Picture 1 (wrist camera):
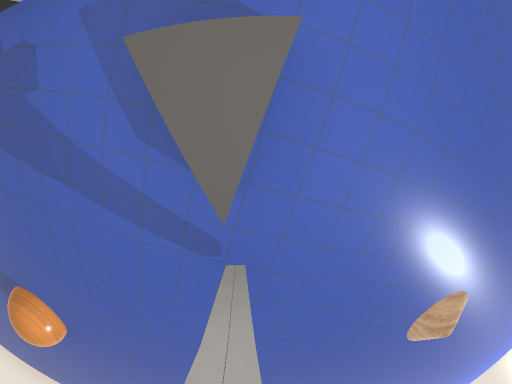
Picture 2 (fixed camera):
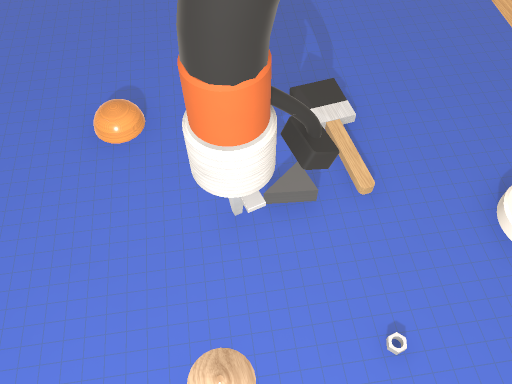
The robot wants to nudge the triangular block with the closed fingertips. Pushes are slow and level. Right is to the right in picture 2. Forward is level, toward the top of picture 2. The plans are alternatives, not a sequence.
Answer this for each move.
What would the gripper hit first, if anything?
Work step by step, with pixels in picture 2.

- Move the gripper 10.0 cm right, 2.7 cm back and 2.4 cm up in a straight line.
Path of the gripper's tip: [237, 212] to [335, 221]
Height above the table: 0.6 cm to 3.1 cm
Nothing is in the way.
Answer: Nothing

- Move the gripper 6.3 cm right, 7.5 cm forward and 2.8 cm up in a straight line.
Path of the gripper's tip: [237, 212] to [293, 141]
Height above the table: 0.6 cm to 3.5 cm
Nothing is in the way.
Answer: Nothing
